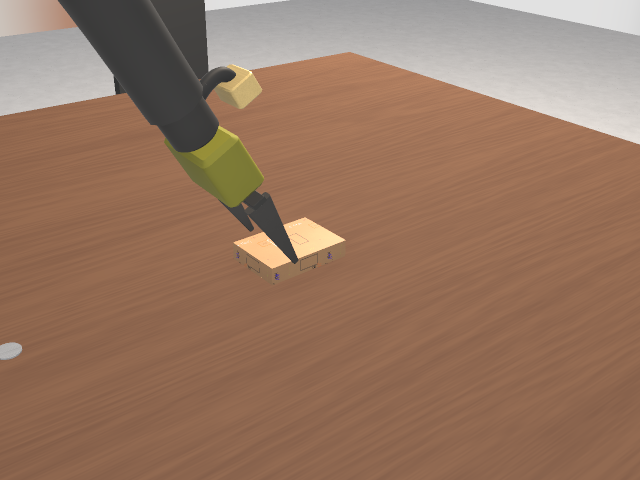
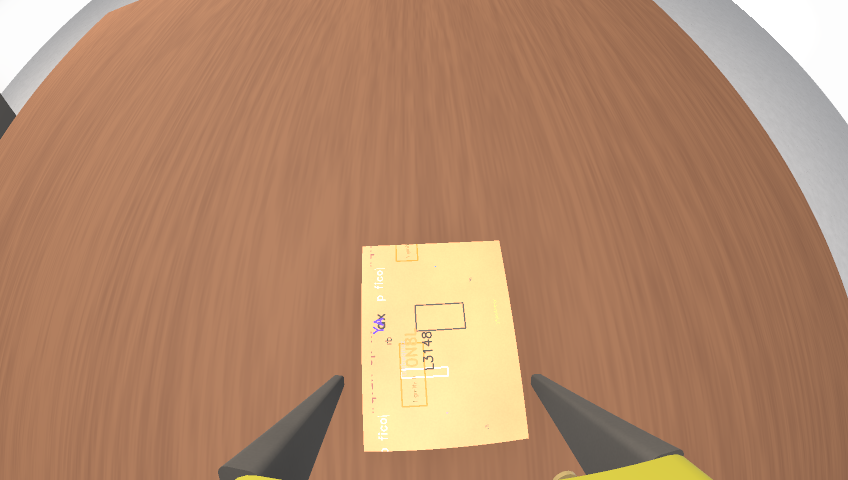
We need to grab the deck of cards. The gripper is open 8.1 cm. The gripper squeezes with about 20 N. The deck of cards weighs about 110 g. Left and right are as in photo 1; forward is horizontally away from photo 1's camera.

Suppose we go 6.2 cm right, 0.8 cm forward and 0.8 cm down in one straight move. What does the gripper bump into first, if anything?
The deck of cards
